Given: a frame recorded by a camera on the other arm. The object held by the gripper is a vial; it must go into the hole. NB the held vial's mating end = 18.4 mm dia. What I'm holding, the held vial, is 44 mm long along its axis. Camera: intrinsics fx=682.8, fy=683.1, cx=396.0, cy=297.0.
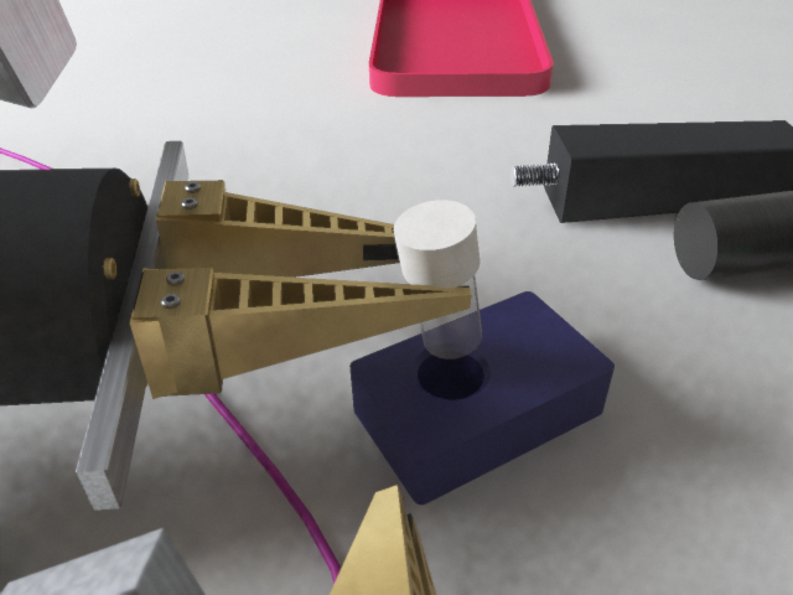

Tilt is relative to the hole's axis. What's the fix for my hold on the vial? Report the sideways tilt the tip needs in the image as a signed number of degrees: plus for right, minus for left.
-8°

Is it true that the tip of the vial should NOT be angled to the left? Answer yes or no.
no

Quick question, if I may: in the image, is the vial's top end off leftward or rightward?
It is off 8° leftward.

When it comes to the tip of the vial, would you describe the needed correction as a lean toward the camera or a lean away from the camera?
Toward

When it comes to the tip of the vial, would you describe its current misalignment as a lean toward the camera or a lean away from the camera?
Away

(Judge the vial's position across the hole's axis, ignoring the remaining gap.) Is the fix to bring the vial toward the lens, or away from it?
Toward the lens, 5.2 mm.

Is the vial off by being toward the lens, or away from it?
Away from the lens, 5.2 mm.
